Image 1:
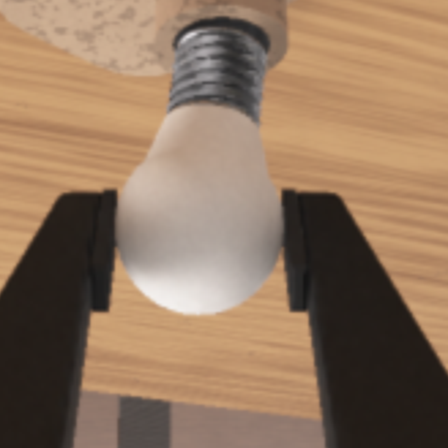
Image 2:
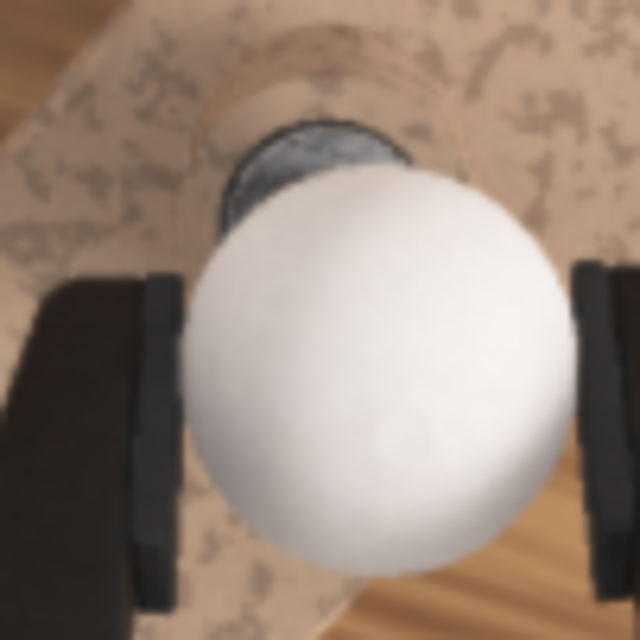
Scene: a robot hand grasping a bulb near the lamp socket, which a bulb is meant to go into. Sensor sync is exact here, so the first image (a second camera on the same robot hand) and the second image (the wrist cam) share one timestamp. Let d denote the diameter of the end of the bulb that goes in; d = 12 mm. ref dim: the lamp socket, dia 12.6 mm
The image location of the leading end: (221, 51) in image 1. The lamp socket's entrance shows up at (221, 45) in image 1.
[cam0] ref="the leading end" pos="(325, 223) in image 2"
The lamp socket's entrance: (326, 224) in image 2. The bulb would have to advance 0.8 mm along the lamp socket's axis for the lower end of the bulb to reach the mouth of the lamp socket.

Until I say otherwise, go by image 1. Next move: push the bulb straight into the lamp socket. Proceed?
No. Swing the bulb's tail end 7 degrees right, pivoting on its leading end. Then guide it straight in.
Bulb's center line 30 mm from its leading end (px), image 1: (193, 269)
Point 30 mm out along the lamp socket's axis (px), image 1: (224, 264)
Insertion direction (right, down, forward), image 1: [0.00, -0.75, 0.66]
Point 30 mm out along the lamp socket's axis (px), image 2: (319, 402)
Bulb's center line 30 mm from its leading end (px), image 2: (393, 405)
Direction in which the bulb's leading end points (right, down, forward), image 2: [-0.12, -0.09, 0.99]
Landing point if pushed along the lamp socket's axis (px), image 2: (325, 219)
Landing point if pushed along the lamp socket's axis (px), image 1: (221, 46)
